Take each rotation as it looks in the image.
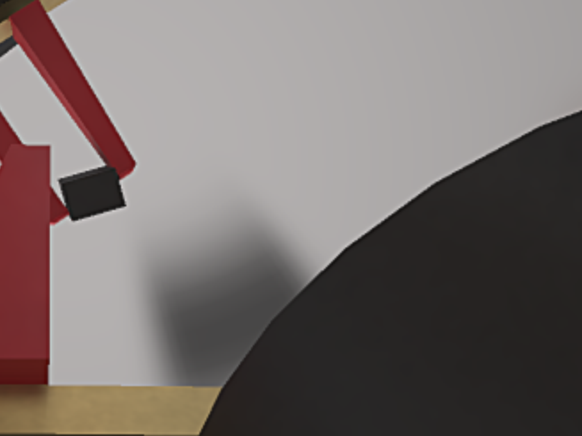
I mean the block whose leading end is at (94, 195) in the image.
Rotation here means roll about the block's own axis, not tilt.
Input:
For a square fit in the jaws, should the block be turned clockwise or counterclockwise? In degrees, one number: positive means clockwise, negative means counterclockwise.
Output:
-17.5
